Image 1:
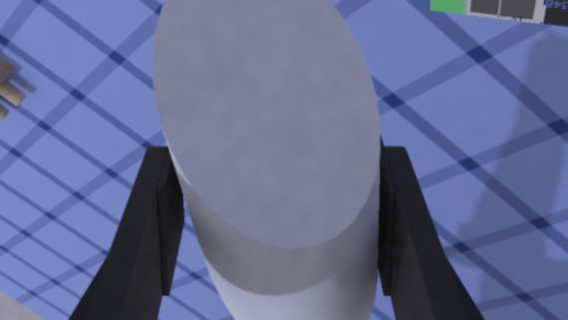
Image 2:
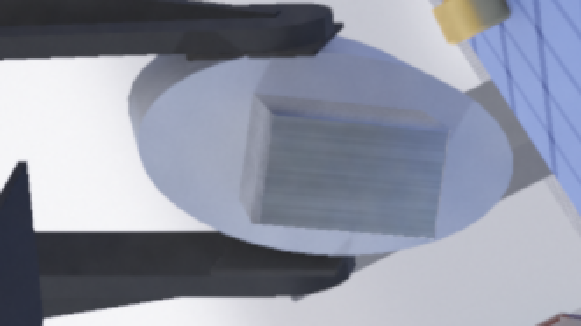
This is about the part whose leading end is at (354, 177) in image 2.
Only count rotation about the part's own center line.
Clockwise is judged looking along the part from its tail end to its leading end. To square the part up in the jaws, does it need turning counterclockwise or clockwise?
Clockwise

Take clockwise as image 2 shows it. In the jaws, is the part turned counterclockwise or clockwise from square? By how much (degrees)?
Clockwise, 14°

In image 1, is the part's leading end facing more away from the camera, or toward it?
Away
